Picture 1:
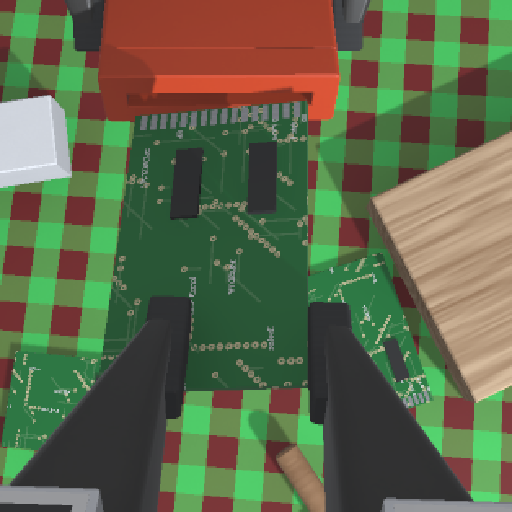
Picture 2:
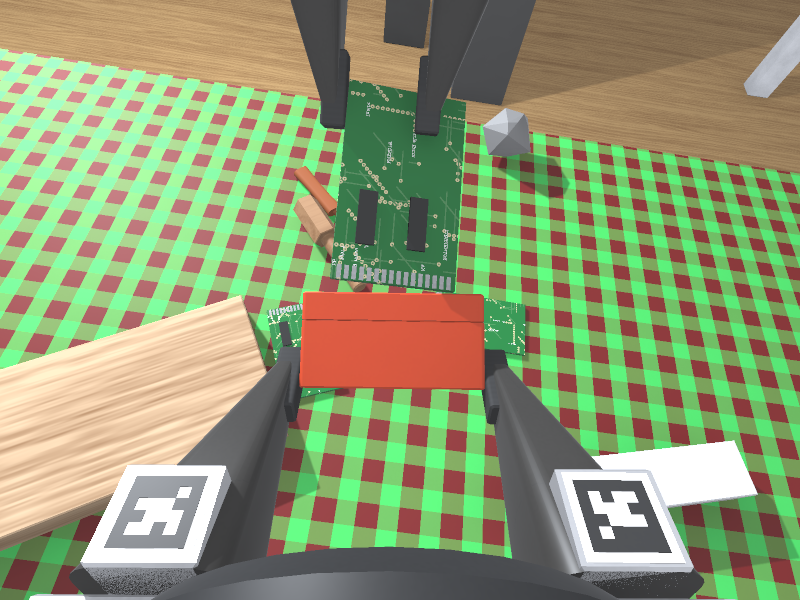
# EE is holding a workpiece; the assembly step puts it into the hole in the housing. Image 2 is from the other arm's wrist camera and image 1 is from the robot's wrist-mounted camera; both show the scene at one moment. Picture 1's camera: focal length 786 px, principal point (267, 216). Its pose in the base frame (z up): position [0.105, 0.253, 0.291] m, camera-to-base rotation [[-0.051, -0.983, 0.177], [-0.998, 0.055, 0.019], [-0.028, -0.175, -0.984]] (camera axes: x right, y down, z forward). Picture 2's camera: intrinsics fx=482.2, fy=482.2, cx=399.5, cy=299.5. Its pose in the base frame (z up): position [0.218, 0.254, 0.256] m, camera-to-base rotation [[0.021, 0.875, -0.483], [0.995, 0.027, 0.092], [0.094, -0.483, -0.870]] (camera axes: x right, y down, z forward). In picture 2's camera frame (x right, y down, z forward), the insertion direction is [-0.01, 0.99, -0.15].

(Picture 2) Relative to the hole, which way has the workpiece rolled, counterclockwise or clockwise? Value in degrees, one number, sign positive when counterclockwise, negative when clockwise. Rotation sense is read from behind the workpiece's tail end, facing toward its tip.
+12
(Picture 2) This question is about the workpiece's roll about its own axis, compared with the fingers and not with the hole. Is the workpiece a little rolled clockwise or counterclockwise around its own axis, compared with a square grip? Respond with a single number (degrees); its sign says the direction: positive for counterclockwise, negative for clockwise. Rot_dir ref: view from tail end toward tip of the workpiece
+12
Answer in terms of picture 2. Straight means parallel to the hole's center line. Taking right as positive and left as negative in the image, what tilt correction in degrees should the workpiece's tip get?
4°
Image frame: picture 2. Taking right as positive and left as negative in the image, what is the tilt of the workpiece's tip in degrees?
-4°
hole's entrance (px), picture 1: (220, 99)
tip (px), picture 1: (220, 110)
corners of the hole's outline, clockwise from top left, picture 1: (126, 94), (312, 92), (311, 105), (128, 106)
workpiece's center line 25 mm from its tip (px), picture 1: (212, 220)
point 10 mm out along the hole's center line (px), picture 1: (220, 141)
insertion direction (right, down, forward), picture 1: [-0.04, -0.86, 0.51]
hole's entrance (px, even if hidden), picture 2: (393, 296)
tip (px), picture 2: (393, 285)
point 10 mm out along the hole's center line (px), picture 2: (394, 260)
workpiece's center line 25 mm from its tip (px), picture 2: (400, 196)
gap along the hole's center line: 2.9 mm
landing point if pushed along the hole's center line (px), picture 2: (393, 296)
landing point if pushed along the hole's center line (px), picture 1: (220, 98)
